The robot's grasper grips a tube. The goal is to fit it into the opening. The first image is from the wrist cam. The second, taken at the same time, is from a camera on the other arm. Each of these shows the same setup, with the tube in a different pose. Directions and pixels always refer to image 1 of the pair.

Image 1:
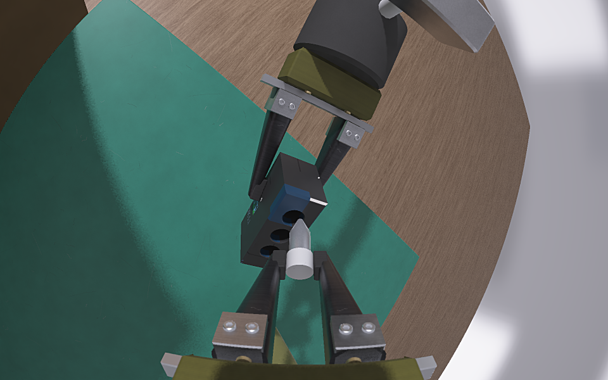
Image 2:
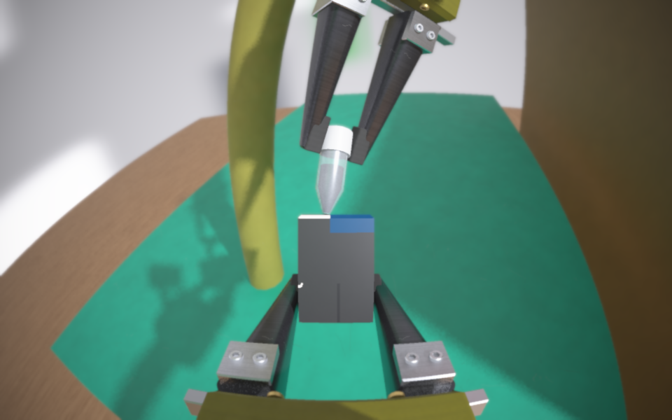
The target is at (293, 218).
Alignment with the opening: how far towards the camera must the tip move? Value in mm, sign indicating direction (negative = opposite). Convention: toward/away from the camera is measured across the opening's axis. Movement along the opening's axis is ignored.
+2

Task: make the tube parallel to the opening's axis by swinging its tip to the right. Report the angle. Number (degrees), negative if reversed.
-8

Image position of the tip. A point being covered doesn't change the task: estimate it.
(300, 220)

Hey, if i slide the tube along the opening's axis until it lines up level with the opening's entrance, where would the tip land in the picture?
(300, 219)

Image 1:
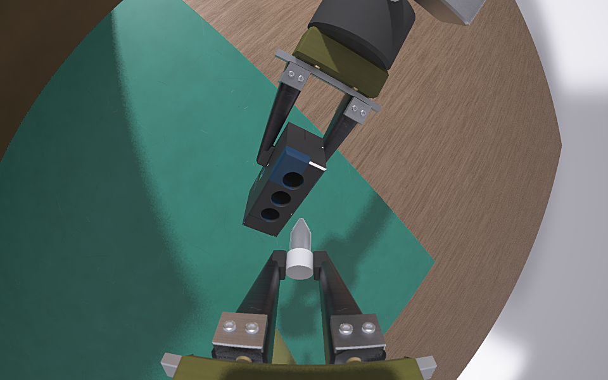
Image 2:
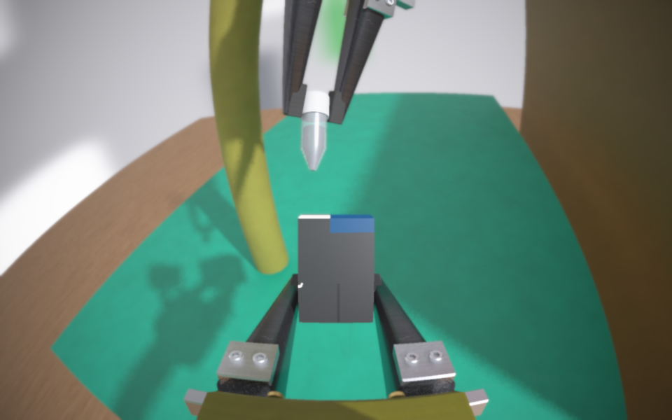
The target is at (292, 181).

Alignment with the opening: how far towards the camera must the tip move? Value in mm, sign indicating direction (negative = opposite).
+14

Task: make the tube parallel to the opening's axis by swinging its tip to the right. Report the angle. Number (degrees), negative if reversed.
-1

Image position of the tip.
(301, 219)

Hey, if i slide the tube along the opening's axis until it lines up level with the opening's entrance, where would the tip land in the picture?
(301, 196)

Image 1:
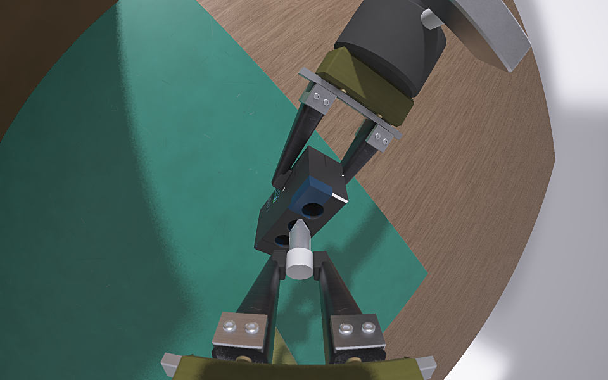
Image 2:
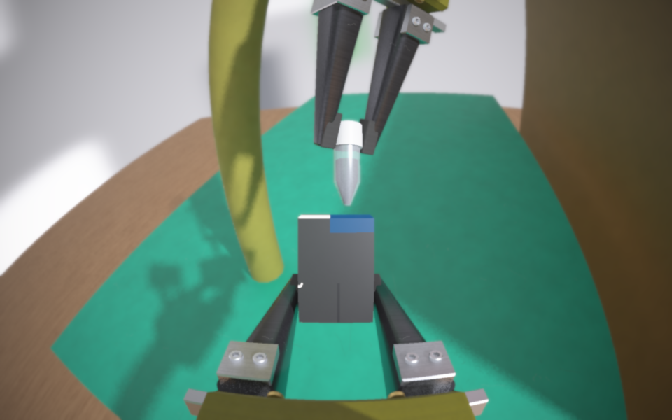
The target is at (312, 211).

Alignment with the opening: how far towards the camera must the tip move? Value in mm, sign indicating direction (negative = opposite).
+3

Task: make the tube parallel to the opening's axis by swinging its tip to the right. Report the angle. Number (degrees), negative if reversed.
0

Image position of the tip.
(300, 220)

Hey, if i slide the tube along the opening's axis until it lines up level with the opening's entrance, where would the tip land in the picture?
(300, 214)

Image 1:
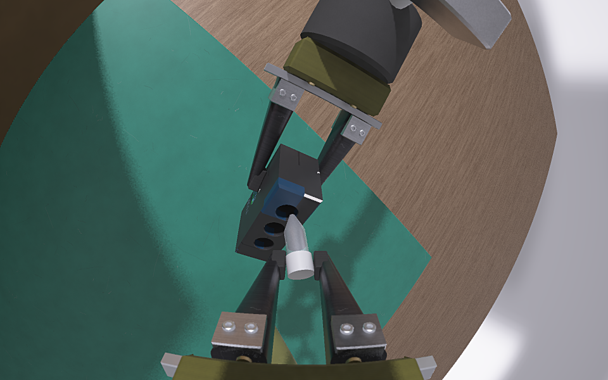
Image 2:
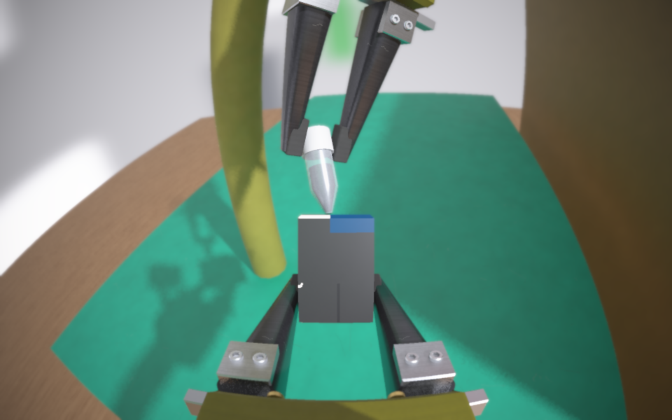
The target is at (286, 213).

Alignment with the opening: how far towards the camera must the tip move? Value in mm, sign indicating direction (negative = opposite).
+1

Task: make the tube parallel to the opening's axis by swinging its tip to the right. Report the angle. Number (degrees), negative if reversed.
+7

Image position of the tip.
(292, 215)

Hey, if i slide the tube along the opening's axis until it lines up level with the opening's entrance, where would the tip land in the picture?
(292, 214)
